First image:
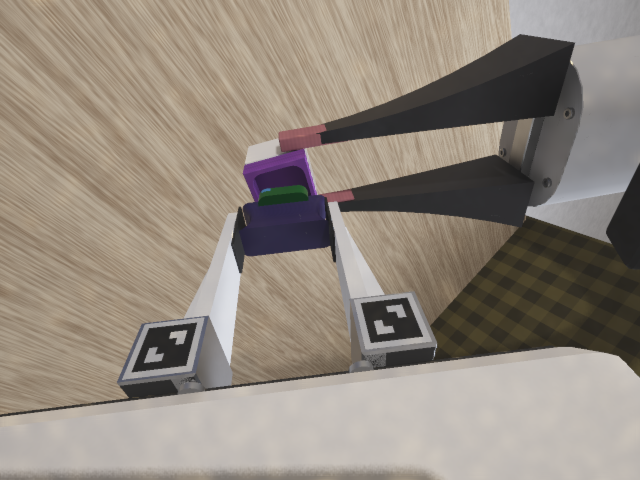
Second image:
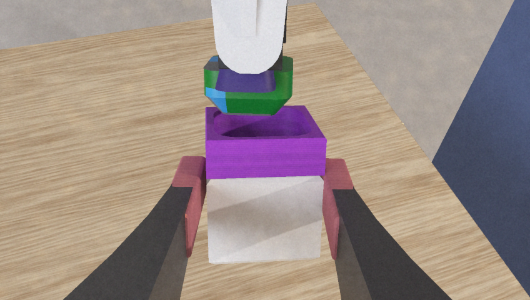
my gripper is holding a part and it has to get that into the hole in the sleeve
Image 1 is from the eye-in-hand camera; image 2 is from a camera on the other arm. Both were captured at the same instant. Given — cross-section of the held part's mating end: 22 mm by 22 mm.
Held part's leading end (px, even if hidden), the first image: [285, 202]
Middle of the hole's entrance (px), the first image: [283, 193]
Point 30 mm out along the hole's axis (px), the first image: [283, 228]
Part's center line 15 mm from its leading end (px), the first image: [285, 219]
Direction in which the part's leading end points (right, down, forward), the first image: [-0.09, -0.60, 0.80]
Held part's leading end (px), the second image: [250, 107]
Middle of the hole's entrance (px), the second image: [260, 121]
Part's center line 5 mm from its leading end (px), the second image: [250, 89]
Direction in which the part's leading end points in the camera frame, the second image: [-0.01, 0.94, 0.35]
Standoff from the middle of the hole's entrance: 3.8 mm
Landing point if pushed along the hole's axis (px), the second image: [250, 121]
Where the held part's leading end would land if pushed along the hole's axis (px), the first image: [285, 198]
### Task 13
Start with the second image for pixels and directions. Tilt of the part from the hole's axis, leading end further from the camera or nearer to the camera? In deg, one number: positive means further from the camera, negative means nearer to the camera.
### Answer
0
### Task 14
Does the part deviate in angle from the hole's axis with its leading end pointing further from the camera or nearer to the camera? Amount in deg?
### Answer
0 deg
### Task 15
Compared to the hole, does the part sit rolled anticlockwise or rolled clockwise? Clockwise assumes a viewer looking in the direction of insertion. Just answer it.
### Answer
Clockwise
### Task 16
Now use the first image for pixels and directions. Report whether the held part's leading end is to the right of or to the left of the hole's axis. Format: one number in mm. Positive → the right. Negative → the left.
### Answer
0.9
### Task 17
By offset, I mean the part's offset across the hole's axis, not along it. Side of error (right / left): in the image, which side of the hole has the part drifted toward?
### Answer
Right
